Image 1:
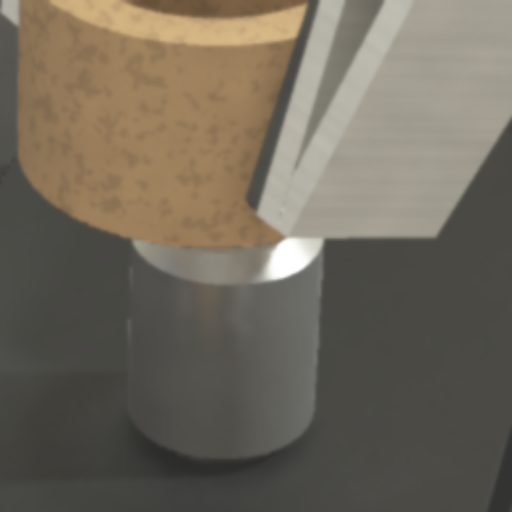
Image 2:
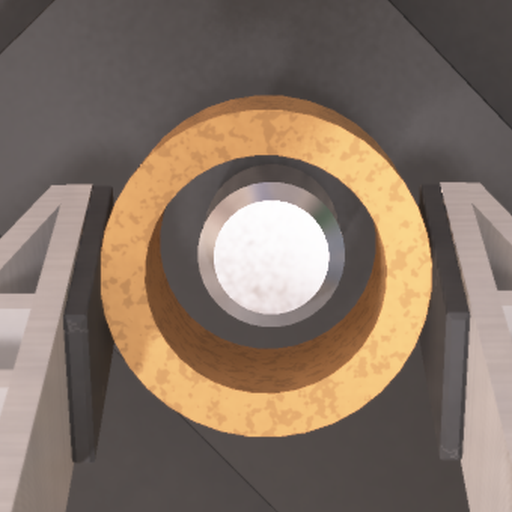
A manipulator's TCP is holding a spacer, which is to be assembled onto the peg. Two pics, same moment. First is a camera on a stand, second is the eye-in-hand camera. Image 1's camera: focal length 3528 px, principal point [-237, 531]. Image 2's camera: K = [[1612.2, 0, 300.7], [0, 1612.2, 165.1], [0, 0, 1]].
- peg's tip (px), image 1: [227, 214]
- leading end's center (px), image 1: [204, 149]
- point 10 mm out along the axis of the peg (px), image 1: [231, 121]
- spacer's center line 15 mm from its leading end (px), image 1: [210, 3]
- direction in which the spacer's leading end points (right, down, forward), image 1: [0.04, 0.80, 0.60]
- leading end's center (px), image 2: [268, 242]
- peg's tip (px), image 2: [271, 257]
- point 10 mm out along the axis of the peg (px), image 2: [271, 272]
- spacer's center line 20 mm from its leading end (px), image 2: [265, 274]
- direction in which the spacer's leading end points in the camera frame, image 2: [-0.01, -0.12, 0.99]
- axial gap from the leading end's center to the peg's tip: 8 mm
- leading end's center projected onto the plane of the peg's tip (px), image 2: [268, 232]
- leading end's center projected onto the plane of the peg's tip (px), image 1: [201, 225]
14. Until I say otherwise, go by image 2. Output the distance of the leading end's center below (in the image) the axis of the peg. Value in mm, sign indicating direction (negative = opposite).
-3
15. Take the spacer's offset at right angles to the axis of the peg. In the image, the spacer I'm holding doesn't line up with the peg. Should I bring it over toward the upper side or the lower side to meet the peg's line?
lower
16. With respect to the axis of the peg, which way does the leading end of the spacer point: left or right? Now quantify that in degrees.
0 degrees
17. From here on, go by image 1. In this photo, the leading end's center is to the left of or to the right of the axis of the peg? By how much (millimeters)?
left, 2 mm
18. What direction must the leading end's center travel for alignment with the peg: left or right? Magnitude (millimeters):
right, 2 mm
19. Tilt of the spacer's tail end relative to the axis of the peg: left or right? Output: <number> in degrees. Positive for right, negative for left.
0
